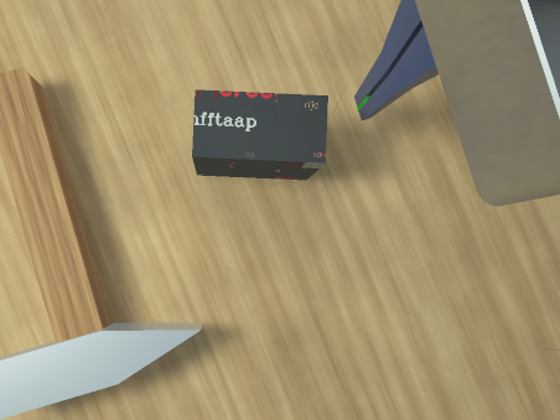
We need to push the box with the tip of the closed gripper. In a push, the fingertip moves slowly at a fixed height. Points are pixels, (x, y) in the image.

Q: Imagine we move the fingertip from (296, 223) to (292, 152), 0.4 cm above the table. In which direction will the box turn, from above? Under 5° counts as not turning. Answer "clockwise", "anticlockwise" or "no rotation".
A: anticlockwise
